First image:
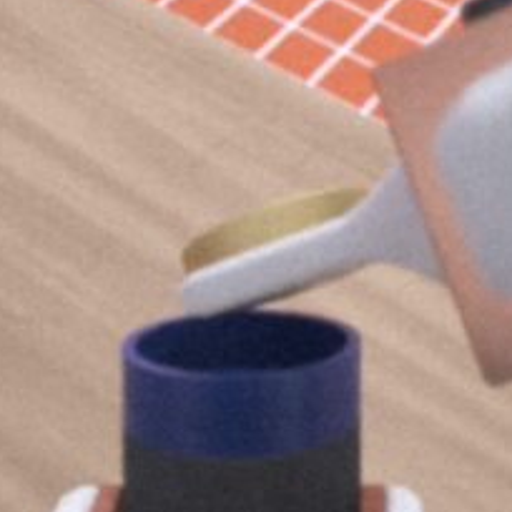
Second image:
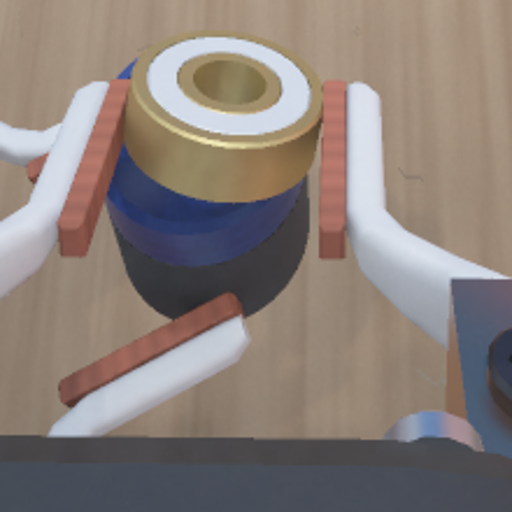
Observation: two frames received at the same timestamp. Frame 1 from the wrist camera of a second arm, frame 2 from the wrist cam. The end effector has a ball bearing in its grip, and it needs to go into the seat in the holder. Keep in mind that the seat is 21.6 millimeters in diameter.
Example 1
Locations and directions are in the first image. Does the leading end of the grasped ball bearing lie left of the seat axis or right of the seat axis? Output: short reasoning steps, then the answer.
Leading end at (294, 281), seat at (242, 339)
Gap along the axis ≈ 5.7 mm
Pushed straight in, it lands at (294, 335)
Its miss has a component of 51.9 px right
Scale that way ≈ 9.85 px/mm
Offset = 51.9 / 9.85 = 5.3 mm
Answer: right

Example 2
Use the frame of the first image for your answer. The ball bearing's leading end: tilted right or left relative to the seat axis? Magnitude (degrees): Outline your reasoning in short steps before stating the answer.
Leading end at (294, 281)
10 mm back along its center line: (265, 191)
If it were straight, that would be at (294, 184)
The difference has a component of 29.0 px left
At about 9.69 px/mm, that's 29.0 / 9.69 = 3.0 mm
Its tail end leans asin(3.0 / 10) = 17° that way, so its leading end points right
Answer: right, 17°

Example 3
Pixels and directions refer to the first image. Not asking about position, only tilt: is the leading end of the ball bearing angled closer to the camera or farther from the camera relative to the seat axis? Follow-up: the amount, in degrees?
closer, 23°

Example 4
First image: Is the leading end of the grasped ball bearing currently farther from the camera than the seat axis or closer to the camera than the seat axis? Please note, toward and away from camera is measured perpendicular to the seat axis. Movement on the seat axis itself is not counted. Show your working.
The first image: leading end at (294, 281), seat at (242, 339)
The second image: leading end at (220, 134), seat at (199, 124)
Let g be the gap along the axis, d the offset away from the first image's camera, and s the offset to the right in the first image
s ≈ 5.3 mm
In the first image it looks 5.7 mm out along the axis: 0.96 g + 0.28 d - 0.01 s = 5.7
In the second image it looks 2.0 mm across the axis (right is positive): 0.98 d + 0.21 s = 2.0
Solving: g = 5.7 mm, d = 0.9 mm
Answer: farther
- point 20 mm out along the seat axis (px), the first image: (242, 143)
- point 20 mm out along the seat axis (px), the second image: (181, 19)
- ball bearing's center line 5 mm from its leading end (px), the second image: (228, 92)
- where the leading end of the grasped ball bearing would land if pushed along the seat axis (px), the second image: (224, 161)

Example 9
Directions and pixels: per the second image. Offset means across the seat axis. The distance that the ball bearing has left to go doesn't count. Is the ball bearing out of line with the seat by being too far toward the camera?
Yes

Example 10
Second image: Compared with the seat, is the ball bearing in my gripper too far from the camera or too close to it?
It's too close to the camera.
